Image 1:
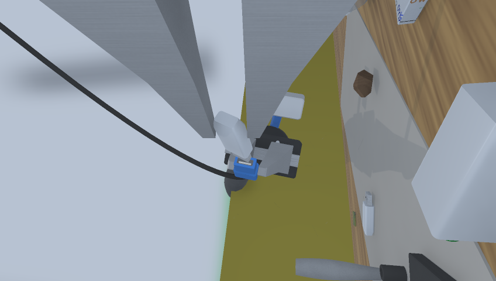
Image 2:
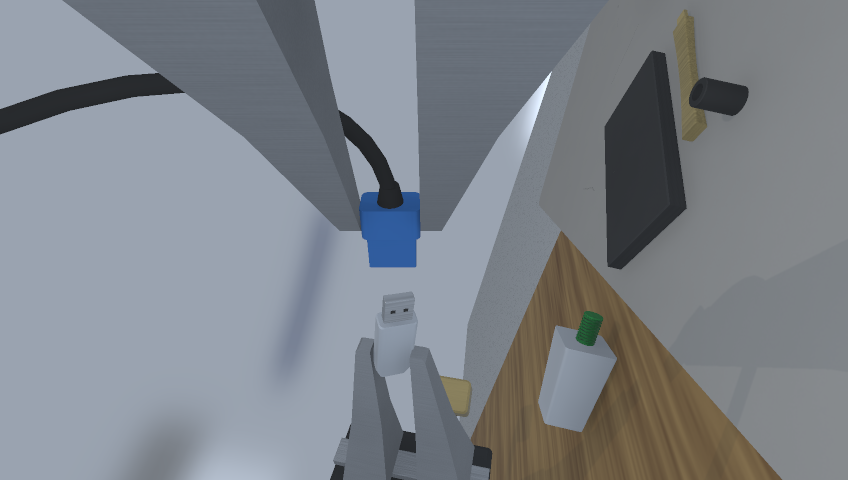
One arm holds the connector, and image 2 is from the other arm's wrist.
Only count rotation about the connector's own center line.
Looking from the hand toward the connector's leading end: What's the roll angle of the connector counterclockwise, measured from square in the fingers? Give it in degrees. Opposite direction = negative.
-30
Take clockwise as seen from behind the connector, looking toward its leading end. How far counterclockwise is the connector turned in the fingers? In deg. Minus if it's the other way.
-30
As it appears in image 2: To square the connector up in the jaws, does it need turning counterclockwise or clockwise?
clockwise
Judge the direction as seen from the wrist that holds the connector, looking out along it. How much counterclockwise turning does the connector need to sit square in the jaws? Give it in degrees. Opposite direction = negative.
+30
